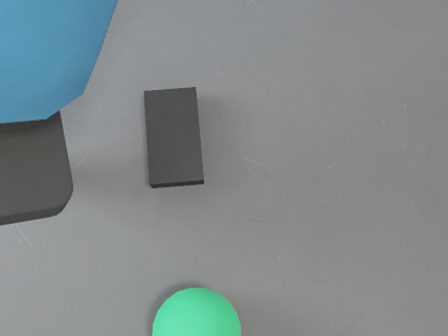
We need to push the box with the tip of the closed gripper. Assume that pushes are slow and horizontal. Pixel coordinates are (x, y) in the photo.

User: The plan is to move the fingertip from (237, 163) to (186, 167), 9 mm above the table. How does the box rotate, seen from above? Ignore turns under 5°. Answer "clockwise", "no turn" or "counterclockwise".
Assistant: clockwise
